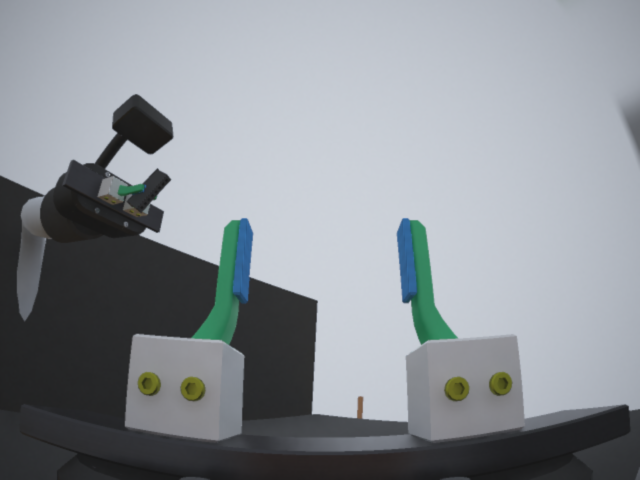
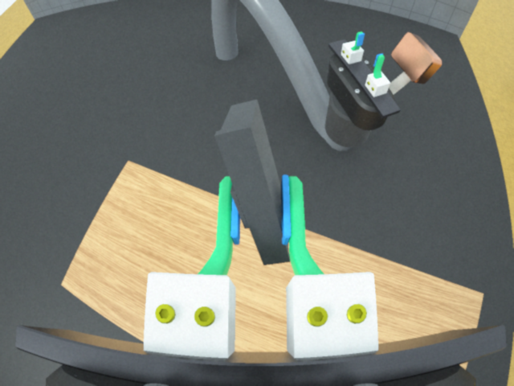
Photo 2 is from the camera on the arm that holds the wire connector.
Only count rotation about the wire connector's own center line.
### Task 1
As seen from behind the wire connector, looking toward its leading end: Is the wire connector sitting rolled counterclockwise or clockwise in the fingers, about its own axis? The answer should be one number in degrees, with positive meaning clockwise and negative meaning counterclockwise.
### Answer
-15

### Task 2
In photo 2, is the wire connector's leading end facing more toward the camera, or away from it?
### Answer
away
